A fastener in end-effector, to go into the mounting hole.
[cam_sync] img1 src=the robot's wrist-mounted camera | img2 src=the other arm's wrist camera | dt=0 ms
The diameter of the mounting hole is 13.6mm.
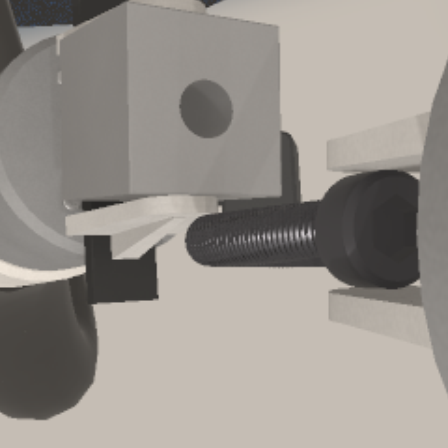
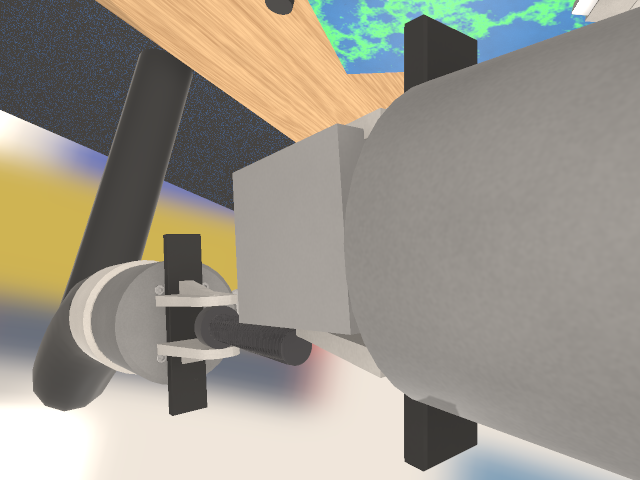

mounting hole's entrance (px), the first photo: [206, 109]
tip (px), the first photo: [208, 240]
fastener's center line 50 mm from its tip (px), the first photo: [322, 233]
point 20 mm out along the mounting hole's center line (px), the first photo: [249, 97]
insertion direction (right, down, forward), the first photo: [-0.61, -0.01, 0.79]
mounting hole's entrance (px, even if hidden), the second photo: [294, 249]
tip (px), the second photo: [297, 347]
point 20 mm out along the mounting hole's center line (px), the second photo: [261, 254]
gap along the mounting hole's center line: 5.1 mm
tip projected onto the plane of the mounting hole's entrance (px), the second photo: [306, 348]
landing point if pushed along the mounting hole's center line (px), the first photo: [198, 240]
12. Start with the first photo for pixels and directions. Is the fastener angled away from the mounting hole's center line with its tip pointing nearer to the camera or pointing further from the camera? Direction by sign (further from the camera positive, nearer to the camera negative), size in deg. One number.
+3.2
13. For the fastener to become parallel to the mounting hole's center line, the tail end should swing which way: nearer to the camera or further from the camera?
further
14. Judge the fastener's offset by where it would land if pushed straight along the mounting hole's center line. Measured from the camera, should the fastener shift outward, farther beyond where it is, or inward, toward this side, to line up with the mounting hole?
Outward
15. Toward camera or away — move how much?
6.9 mm away from the camera.
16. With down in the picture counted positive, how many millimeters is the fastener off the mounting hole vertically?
29.8 mm
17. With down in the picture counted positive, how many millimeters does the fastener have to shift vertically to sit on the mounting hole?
-29.8 mm
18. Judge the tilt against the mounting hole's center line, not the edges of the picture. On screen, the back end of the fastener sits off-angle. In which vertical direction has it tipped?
Up
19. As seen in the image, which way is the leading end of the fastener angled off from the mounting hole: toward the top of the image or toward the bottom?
bottom
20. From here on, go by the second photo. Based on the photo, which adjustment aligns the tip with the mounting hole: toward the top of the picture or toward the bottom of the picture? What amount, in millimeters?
up, 30.1 mm
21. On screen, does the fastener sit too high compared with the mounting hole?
No
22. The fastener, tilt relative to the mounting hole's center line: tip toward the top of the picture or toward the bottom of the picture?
down
